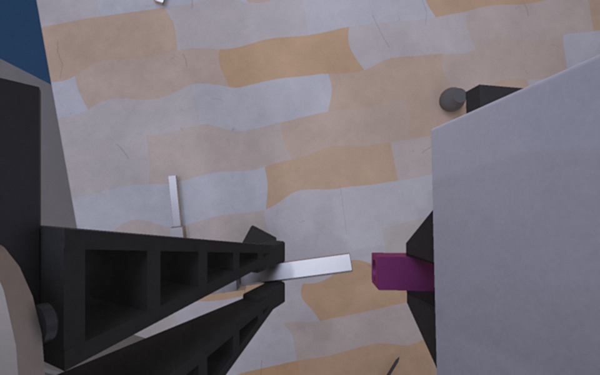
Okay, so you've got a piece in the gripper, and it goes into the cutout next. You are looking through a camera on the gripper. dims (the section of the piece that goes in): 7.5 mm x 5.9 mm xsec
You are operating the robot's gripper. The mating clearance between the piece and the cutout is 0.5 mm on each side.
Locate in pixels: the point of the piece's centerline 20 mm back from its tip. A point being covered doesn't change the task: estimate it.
(301, 268)

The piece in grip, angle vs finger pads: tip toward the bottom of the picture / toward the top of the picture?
up

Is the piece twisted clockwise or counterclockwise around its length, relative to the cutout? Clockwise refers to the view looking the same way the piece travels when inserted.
counterclockwise

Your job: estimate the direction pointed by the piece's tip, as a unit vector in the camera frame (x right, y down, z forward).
[0.98, -0.16, -0.10]

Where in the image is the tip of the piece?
(351, 262)

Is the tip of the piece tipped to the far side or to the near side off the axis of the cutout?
near side

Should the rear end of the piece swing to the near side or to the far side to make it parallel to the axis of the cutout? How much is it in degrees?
6° to the near side

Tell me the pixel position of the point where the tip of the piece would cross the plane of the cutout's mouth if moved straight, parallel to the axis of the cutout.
(375, 262)

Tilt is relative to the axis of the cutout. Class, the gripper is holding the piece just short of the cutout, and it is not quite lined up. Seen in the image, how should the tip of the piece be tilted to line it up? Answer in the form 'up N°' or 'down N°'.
down 8°

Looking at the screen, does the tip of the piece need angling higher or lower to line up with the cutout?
Lower

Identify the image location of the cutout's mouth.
(374, 270)
